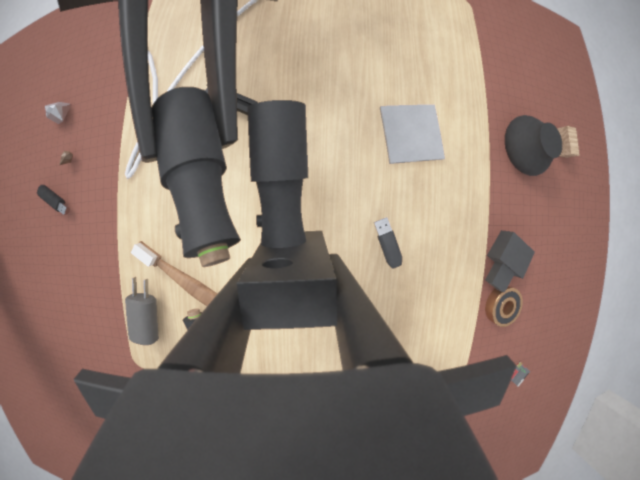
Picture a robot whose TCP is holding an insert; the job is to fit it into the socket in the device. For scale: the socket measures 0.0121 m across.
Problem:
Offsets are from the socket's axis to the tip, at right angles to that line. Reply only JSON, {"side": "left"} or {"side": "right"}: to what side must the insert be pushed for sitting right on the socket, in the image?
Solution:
{"side": "right"}
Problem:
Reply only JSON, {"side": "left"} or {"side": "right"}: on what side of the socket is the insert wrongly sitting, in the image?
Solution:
{"side": "left"}
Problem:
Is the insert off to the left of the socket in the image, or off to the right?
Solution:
It's off to the left.
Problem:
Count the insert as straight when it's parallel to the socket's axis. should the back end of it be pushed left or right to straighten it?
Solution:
right
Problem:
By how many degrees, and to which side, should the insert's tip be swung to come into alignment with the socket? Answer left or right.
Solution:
11 degrees, left
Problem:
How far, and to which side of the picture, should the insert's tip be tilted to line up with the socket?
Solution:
11° to the left
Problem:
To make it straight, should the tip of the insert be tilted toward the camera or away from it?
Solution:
The tip should be tilted 23° away from the camera.
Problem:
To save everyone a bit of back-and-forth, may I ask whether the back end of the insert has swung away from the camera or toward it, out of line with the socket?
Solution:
Away
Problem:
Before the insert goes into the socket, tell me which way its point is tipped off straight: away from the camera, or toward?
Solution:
Toward
